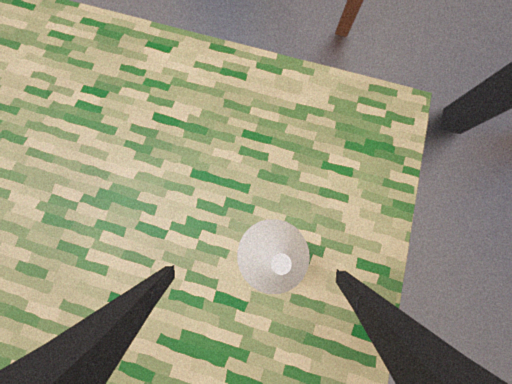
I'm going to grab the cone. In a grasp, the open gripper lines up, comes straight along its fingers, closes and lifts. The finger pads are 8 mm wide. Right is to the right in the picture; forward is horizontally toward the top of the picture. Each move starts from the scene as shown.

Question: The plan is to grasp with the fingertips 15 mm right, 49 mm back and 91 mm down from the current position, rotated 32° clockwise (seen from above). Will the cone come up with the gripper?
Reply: No

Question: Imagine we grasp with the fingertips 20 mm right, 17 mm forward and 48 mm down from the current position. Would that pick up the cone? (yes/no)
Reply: no
